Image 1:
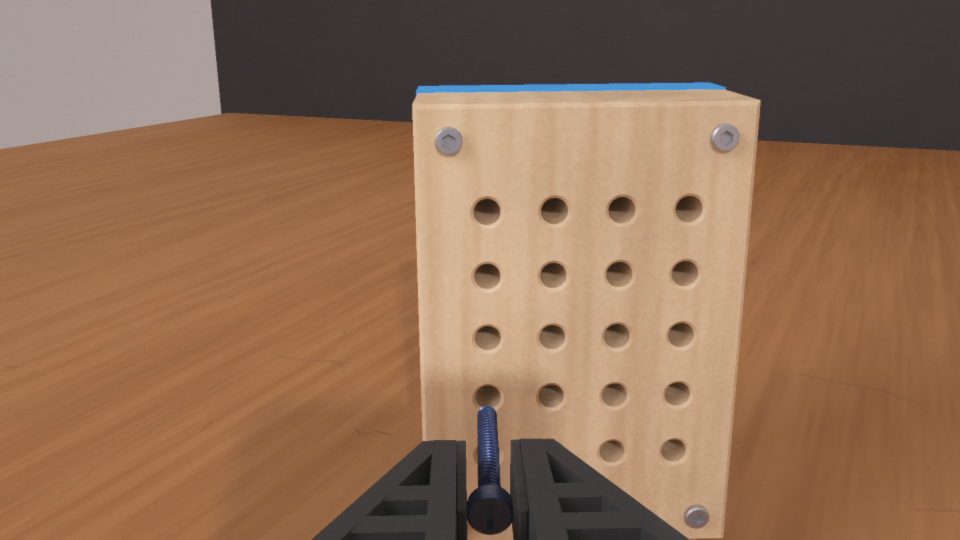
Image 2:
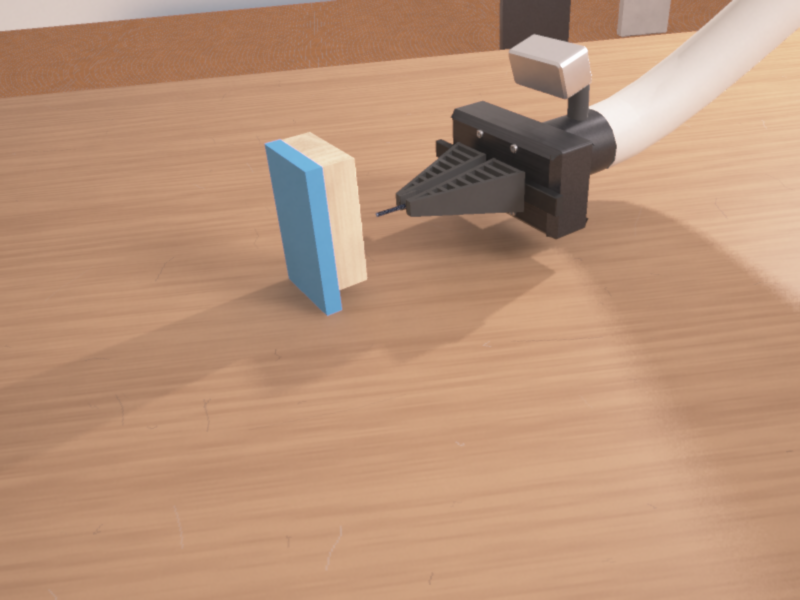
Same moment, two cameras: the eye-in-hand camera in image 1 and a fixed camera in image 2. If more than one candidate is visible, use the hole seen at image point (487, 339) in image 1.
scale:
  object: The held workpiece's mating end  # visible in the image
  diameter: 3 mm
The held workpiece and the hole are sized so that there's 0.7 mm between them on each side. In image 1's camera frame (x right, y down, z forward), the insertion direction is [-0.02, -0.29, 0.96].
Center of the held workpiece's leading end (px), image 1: [486, 414]
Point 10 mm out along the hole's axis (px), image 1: [489, 363]
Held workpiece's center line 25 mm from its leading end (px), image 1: [490, 508]
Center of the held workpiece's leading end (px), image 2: [376, 215]
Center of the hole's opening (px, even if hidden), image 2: [351, 213]
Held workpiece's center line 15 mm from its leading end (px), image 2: [398, 208]
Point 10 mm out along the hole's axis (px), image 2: [366, 208]
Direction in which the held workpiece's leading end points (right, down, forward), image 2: [-0.85, 0.33, -0.41]
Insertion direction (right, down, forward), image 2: [-0.84, 0.34, -0.42]
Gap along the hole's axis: 16.0 mm
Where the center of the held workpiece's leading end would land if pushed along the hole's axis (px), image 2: [353, 222]
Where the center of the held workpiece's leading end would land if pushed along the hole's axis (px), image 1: [484, 370]

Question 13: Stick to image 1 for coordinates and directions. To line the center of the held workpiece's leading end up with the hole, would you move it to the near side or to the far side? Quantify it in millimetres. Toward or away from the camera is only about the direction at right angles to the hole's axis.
Near side, 5.6 mm

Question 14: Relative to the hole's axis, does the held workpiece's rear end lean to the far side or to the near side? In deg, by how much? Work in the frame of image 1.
Far side, 1°

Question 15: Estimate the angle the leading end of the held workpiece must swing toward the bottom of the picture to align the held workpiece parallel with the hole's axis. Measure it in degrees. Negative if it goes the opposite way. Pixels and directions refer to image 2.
1
